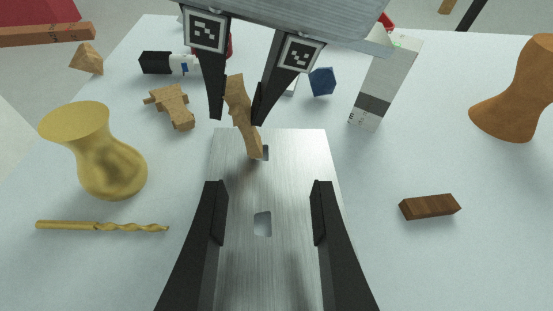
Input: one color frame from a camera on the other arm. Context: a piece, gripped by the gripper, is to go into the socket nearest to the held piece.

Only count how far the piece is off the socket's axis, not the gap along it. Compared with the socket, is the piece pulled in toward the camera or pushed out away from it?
Pulled in
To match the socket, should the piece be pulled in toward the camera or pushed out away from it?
Pushed out
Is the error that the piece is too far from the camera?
No
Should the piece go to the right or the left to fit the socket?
It should go to the right.
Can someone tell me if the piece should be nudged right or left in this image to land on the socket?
It should be nudged right.
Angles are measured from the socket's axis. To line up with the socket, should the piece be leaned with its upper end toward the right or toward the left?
Its upper end should be leaned toward the right.
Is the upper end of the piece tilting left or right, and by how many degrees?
Left, 16 degrees
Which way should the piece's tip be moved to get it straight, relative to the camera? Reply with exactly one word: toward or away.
away
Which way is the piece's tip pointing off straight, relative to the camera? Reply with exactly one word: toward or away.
toward
